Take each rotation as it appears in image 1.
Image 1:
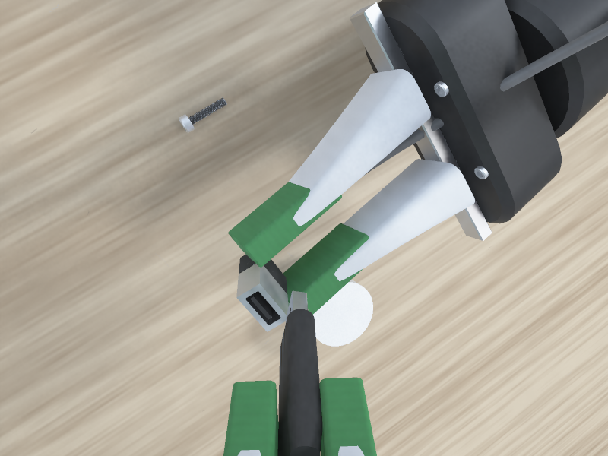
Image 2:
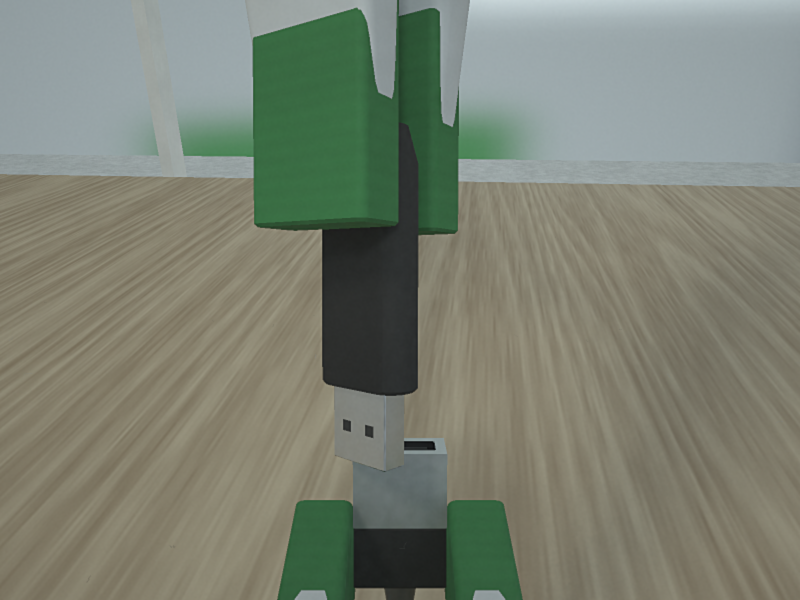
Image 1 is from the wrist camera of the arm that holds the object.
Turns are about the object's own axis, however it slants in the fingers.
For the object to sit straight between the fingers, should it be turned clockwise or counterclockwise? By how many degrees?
counterclockwise, 12°
